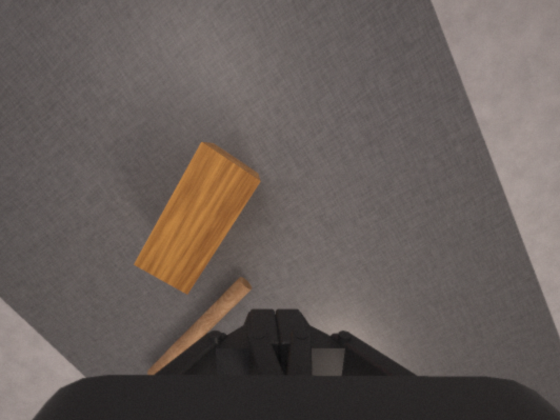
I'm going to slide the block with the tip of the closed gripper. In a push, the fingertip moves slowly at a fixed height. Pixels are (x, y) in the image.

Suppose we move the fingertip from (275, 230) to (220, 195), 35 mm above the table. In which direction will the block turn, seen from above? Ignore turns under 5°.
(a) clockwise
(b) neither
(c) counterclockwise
c
